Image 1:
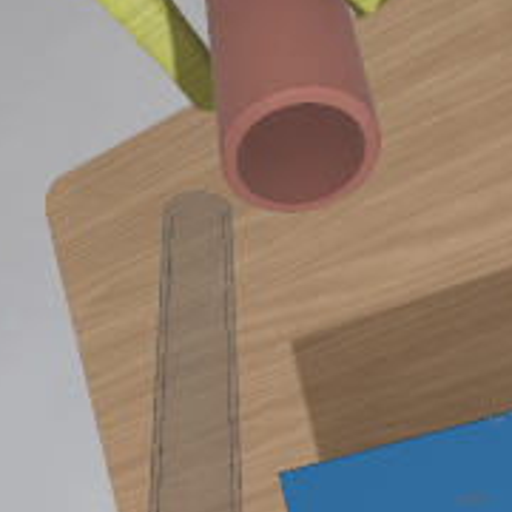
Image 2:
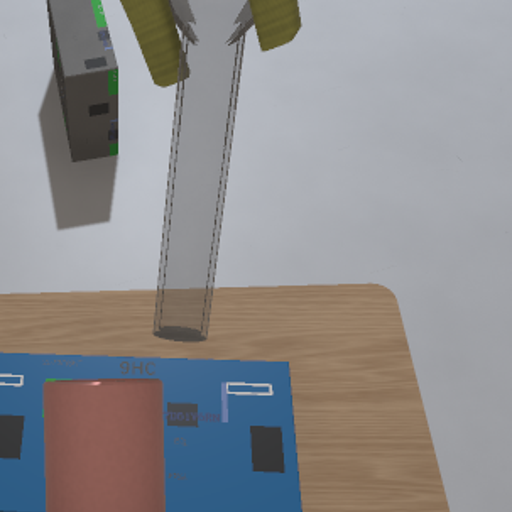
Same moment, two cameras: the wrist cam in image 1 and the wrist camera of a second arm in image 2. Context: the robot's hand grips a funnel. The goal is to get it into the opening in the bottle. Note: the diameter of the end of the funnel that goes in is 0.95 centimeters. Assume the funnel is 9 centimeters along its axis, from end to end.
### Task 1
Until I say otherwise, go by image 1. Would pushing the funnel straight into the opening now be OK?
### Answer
No. Swing the funnel's back end 4° right and 11° toward the camera, pivoting on its leading end. Move the funnel 12.2 mm right. Then slide it straight in.
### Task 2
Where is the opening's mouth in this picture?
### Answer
(300, 156)
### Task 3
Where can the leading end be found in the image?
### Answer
(197, 211)
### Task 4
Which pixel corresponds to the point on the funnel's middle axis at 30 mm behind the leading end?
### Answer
(195, 461)
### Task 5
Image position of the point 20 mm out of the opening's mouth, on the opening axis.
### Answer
(322, 286)
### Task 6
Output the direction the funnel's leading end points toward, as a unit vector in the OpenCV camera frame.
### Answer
[0.04, -0.90, 0.44]
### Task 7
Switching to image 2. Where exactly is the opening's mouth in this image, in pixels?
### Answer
(102, 380)
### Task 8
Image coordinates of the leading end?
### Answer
(179, 336)
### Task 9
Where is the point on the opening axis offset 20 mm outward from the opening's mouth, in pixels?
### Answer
(99, 249)
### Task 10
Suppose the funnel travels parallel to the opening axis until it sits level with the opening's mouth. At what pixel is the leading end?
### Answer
(180, 379)
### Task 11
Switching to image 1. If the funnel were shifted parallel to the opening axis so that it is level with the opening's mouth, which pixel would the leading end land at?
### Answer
(194, 174)
